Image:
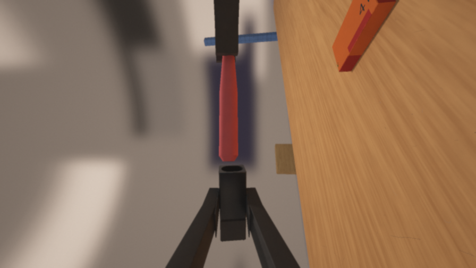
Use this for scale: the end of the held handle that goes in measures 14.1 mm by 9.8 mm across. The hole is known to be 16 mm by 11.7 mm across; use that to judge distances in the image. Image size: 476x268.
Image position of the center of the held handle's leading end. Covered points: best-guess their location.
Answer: [228, 161]

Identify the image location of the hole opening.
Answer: [232, 168]

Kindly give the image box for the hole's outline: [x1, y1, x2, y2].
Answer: [221, 165, 242, 171]

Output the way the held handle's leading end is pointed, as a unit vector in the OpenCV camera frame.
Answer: [0.01, 0.99, -0.17]

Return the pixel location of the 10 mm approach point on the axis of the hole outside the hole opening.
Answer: [231, 155]

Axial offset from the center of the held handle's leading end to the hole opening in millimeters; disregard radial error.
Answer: 5.7 mm

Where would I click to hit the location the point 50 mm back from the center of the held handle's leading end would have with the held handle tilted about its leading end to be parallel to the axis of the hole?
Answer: [227, 89]

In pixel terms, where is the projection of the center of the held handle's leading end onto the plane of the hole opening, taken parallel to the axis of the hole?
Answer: [228, 168]

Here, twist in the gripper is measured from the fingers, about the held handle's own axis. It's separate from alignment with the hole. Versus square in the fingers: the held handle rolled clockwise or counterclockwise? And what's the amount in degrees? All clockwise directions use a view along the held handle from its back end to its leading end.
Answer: clockwise, 26.3°

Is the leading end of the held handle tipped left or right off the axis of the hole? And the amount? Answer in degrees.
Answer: left, 0.4°

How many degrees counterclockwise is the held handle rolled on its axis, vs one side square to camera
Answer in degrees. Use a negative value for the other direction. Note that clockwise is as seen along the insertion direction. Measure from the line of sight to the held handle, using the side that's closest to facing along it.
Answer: -23.4

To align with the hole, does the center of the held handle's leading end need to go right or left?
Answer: right

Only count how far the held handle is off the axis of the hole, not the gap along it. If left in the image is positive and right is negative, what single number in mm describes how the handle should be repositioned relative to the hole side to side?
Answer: -2.6 mm

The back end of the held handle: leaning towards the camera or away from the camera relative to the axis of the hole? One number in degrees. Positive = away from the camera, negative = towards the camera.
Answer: 20.8

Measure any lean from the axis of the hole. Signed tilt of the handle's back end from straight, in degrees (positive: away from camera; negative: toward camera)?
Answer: +20.8°

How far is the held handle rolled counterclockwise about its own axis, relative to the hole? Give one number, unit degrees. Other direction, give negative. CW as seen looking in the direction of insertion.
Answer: -26.0
